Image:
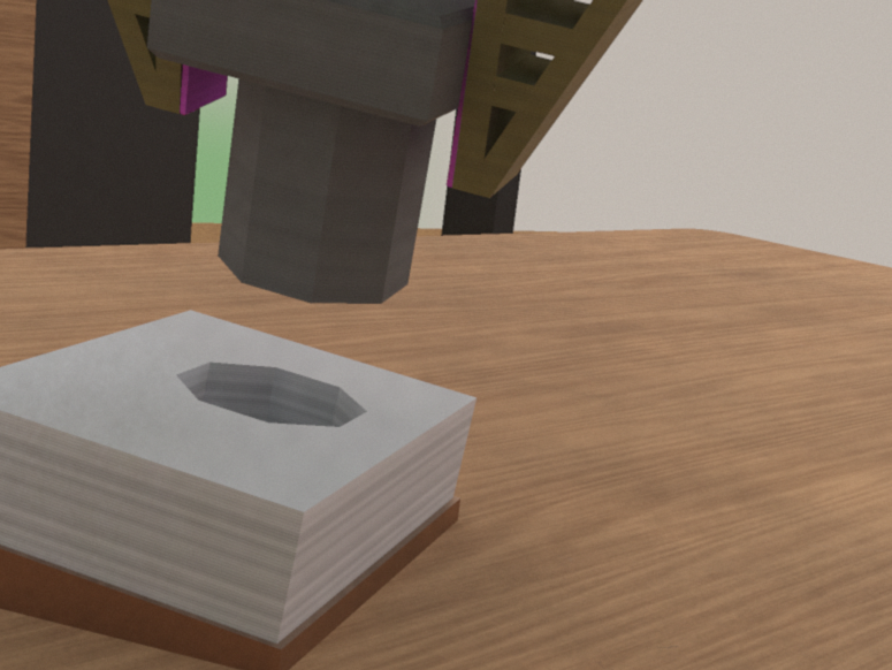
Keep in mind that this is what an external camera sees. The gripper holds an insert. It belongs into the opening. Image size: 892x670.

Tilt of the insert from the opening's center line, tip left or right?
Right
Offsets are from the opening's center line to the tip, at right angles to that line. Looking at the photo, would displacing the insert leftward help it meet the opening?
Yes
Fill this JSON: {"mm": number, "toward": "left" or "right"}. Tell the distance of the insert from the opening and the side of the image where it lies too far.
{"mm": 2, "toward": "right"}
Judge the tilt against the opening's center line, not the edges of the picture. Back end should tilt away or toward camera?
away
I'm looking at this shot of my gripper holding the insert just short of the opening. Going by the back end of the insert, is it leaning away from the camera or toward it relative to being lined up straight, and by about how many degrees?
Toward the camera, 7°
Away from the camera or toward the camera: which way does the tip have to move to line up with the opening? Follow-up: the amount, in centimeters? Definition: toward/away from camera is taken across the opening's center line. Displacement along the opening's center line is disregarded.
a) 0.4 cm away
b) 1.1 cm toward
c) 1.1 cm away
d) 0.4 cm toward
a
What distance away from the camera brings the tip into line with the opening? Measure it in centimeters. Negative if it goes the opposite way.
0.4
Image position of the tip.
[313, 270]
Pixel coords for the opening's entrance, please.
[272, 393]
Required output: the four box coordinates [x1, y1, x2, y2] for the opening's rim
[179, 362, 362, 426]
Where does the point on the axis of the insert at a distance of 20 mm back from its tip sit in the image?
[336, 115]
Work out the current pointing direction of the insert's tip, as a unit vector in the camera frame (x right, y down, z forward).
[-0.18, 0.89, 0.41]
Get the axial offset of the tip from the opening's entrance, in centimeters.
1.8
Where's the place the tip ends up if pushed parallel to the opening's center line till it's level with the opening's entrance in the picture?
[287, 404]
